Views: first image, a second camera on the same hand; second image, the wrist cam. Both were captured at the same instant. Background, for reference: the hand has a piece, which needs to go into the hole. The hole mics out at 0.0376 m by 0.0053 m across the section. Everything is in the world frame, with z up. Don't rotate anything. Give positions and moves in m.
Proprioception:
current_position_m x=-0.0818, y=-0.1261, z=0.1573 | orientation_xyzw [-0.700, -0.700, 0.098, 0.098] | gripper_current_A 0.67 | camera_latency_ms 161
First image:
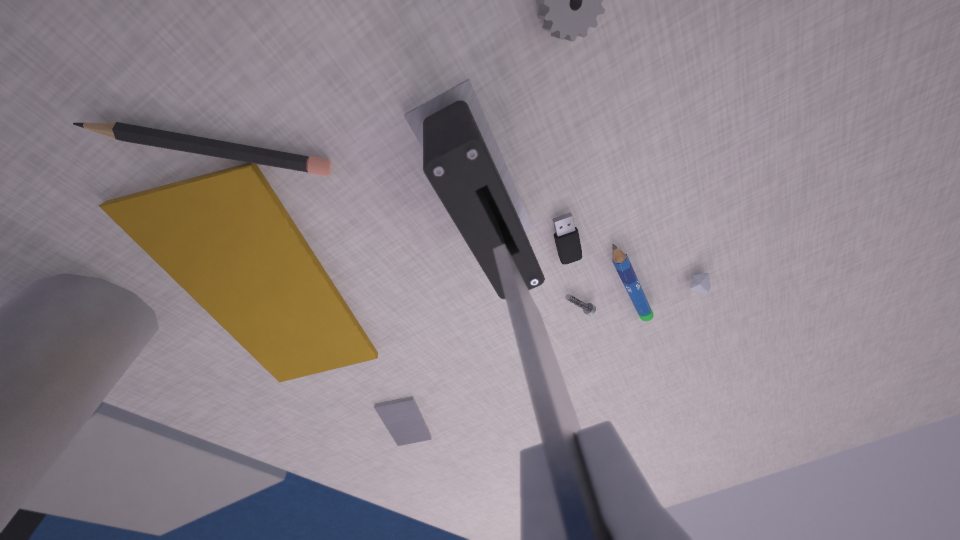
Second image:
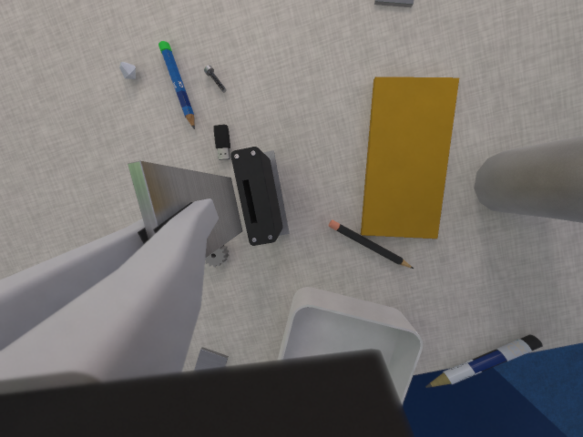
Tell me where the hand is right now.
x=-0.0818, y=-0.1261, z=0.1573

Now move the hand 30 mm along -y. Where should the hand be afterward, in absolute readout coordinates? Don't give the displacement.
x=-0.0818, y=-0.1561, z=0.1573
